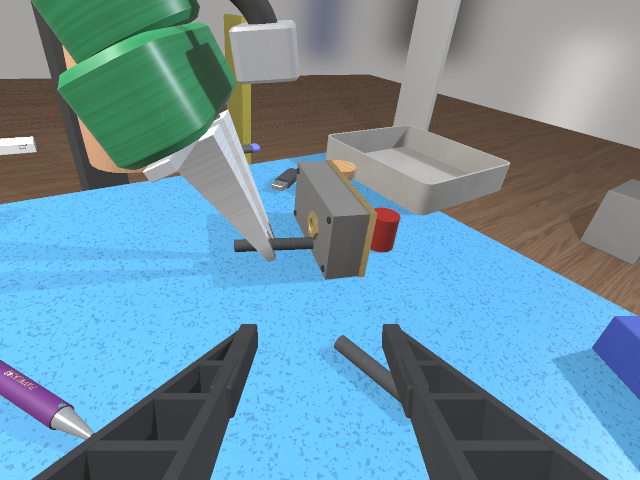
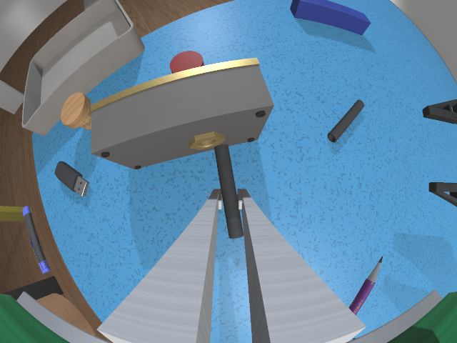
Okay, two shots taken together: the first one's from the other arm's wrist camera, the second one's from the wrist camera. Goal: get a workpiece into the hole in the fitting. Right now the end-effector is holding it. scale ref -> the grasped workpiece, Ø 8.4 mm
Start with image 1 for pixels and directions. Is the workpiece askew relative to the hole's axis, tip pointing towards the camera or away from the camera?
towards

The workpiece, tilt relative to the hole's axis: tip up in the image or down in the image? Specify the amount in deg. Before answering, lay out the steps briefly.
Tip at (312, 243)
50 mm back along its center line: (238, 245)
If it were straight, that would be at (239, 249)
The difference has a component of 3.3 px up in the image
At about 1.51 px/mm, that's 3.3 / 1.51 = 2.2 mm
Its tail end leans asin(2.2 / 50) = 3° that way, so its tip points down in the image
Final answer: 3° down
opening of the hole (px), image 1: (311, 225)
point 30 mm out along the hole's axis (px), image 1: (268, 228)
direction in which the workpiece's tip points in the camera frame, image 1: [0.97, -0.03, 0.25]
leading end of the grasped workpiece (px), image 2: (221, 146)
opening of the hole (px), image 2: (207, 143)
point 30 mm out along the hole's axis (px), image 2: (219, 198)
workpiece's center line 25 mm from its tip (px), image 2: (228, 188)
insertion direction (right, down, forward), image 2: [-0.23, -0.96, 0.15]
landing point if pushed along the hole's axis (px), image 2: (221, 145)
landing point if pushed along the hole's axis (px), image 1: (312, 242)
